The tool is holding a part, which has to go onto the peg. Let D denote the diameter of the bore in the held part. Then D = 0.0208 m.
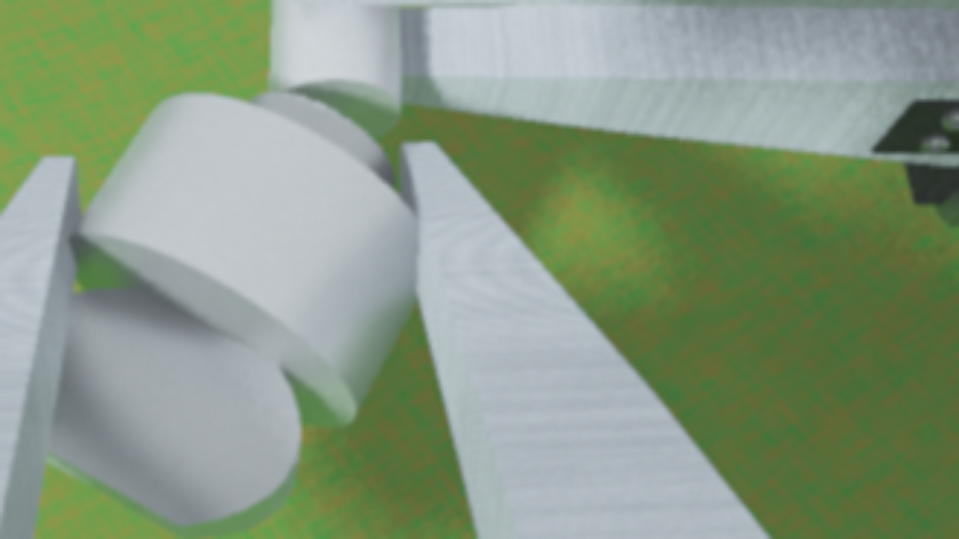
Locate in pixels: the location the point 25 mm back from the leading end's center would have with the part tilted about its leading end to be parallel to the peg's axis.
(318, 311)
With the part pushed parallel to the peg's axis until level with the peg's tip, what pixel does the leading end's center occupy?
(320, 98)
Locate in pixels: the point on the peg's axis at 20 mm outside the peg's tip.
(334, 237)
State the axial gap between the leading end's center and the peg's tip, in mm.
7.9
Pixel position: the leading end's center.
(320, 146)
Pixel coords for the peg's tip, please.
(334, 113)
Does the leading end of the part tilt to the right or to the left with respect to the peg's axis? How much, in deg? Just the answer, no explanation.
27.3° right
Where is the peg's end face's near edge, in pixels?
(335, 78)
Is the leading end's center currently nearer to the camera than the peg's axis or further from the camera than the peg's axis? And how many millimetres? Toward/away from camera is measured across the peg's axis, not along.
4.2 mm nearer
